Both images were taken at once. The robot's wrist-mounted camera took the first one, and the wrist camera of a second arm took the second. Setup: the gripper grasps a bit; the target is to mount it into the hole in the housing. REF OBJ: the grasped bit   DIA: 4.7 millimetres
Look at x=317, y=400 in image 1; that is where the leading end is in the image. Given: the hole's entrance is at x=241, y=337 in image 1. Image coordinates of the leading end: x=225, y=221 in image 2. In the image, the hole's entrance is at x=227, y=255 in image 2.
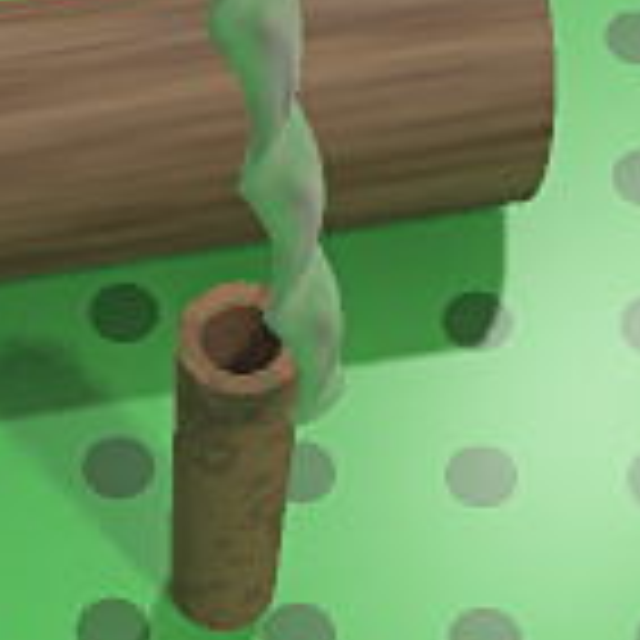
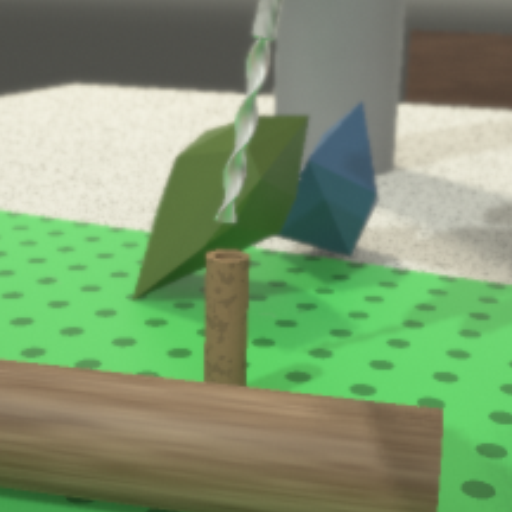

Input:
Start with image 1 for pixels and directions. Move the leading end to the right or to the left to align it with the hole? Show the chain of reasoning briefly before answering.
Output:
Leading end at x=317, y=400, hole at x=241, y=337
Gap along the axis ≈ 4.9 mm
Pushed straight in, it lands at x=311, y=444
Its miss has a component of 80.6 px to the right
Scale that way ≈ 14.76 px/mm
Offset = 80.6 / 14.76 = 5.5 mm
=> Left
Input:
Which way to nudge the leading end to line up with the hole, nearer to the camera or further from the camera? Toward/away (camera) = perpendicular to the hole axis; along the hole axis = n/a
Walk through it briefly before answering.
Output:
Image 1: leading end at x=317, y=400, hole at x=241, y=337
Image 2: leading end at x=225, y=221, hole at x=227, y=255
Let g be the gap along the axis, d the offset away from image 1's camera, and s the offset to the right in image 1
s ≈ 5.5 mm
In image 1 it looks -3.5 mm out along the axis: 0.59 g + 0.8 d - 0.03 s = -3.5
In image 2 it looks 7.4 mm out along the axis: 0.96 g - 0.24 d + 0.14 s = 7.4
Solving: g = 5.0 mm, d = -7.8 mm
=> Further
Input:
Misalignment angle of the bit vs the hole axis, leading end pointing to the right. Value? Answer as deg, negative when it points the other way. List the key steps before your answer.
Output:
Leading end at x=317, y=400
30 mm back along its center line: x=260, y=64
If it were straight, that would be at x=368, y=44
The difference has a component of 105.3 px to the left
At about 19.81 px/mm, that's 105.3 / 19.81 = 5.3 mm
Its tail end leans asin(5.3 / 30) = 10° that way, so its leading end points to the right
=> 10
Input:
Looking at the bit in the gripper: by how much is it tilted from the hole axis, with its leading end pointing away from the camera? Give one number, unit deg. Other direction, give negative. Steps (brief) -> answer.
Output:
If it were straight, the bit would be seen about 35° from end-on
It's seen about 33° from end-on
Its tail end leans 35 - 33 = 2° nearer to the camera, so its leading end points further from the camera
=> 2
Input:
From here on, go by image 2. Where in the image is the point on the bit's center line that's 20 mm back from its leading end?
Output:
x=244, y=130
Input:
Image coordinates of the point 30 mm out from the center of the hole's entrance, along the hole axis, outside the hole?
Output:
x=231, y=108
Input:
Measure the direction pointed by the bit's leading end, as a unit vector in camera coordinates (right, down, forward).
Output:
[-0.22, 0.94, 0.27]
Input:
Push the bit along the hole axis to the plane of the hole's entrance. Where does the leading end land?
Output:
x=224, y=243
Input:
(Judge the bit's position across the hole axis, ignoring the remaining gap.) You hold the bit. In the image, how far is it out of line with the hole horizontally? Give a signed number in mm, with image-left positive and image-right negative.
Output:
+0.8 mm
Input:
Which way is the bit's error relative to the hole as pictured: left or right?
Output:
Left
